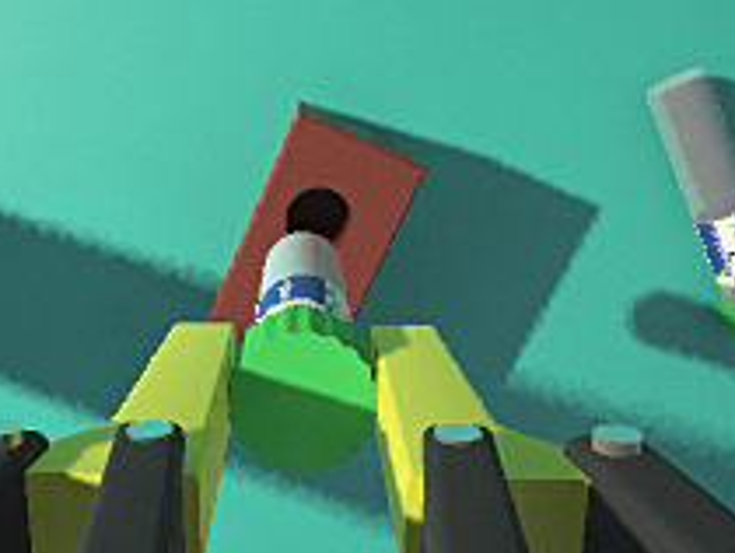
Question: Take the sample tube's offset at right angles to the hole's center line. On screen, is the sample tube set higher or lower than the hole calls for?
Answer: lower
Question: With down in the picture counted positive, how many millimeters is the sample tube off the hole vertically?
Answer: 3 mm
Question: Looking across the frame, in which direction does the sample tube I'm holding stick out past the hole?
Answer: To the left.
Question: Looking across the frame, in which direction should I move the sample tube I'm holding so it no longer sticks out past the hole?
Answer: To the right.
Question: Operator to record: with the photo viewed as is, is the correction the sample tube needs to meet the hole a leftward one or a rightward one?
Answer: Rightward
